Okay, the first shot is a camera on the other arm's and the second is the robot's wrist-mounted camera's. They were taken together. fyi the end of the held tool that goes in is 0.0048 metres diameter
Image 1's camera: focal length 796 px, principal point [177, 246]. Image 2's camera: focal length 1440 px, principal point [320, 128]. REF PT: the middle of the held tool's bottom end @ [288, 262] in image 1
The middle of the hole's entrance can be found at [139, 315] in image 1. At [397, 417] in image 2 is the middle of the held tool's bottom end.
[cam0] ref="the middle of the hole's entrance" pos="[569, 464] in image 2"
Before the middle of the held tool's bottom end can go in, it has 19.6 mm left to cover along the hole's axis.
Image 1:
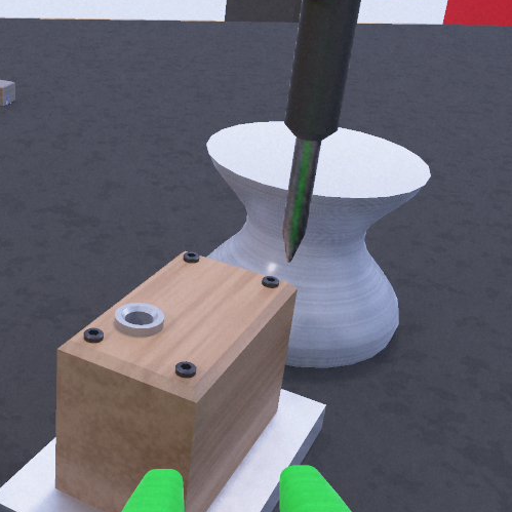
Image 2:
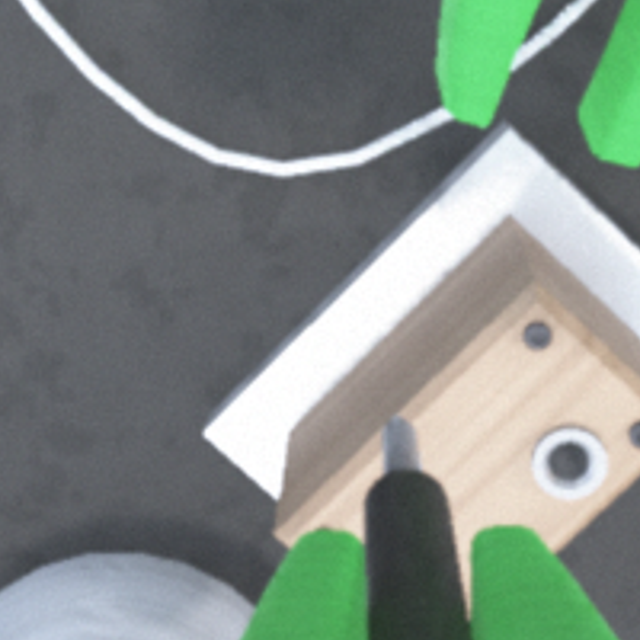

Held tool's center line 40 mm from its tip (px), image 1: [320, 66]
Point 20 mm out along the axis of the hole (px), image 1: [145, 233]
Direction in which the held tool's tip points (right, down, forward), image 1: [-0.08, 0.88, 0.47]
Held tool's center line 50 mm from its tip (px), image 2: [415, 599]
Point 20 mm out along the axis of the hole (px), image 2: [590, 527]
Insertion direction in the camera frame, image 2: [0.03, -0.20, 0.98]
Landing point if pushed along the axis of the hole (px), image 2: [394, 364]
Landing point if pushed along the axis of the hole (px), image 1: [276, 343]
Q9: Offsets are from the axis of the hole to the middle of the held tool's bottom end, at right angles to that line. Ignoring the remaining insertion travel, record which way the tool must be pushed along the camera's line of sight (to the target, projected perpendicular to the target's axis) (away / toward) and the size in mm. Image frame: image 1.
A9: Away, 5.2 mm
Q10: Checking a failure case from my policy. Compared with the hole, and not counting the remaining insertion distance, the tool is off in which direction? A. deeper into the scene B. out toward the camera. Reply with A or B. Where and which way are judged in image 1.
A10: B
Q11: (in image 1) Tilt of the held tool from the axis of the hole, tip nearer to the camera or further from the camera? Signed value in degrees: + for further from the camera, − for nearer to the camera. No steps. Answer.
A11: 2.1
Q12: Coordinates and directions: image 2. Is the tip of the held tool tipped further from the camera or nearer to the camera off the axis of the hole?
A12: Further
